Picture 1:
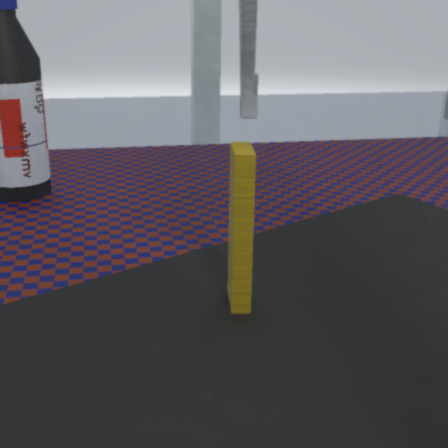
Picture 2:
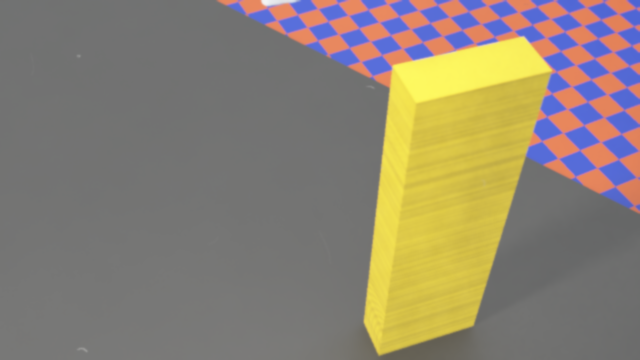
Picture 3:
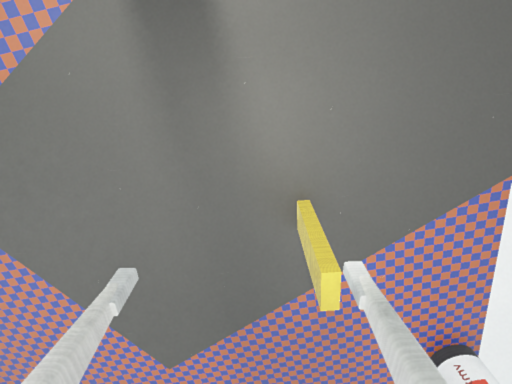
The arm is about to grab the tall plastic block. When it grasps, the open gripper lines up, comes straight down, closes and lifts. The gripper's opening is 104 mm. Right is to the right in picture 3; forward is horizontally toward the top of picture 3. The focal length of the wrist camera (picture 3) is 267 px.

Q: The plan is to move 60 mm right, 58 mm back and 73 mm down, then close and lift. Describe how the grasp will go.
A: It's held firmly, and lifts cleanly.

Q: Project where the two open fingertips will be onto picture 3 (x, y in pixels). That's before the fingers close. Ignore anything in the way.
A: (255, 268) and (378, 265)

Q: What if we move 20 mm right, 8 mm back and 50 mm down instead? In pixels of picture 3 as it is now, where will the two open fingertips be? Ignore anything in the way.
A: (198, 233) and (349, 228)

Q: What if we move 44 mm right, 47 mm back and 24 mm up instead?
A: (224, 379) and (434, 374)
